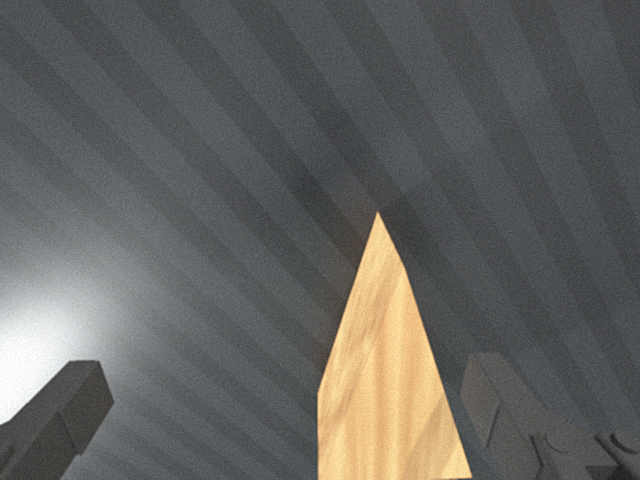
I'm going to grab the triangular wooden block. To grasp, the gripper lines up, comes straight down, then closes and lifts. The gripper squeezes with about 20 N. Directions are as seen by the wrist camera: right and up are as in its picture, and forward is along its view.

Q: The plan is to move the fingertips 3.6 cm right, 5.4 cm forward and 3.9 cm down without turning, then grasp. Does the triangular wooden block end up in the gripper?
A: Yes
